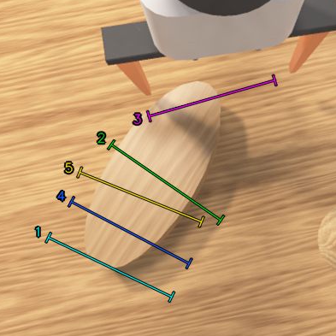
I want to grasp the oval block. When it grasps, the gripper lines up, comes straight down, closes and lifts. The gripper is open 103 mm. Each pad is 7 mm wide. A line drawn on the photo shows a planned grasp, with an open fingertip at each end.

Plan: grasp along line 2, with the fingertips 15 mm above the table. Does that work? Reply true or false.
true
